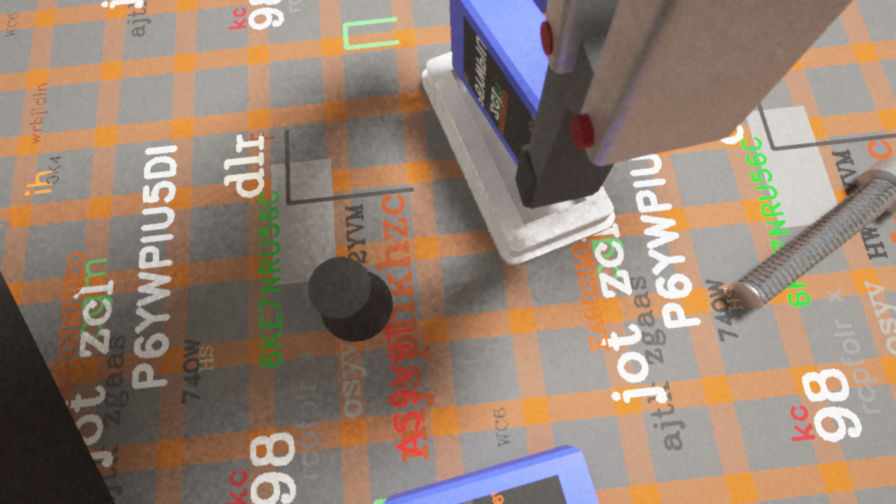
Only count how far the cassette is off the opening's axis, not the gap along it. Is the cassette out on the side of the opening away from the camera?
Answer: No
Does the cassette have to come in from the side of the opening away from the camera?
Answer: No
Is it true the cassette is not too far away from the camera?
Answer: Yes
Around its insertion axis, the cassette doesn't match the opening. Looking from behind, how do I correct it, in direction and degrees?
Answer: Clockwise by 7°
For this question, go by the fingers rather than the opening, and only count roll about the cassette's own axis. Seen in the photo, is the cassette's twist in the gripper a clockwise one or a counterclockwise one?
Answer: It's a counterclockwise twist.
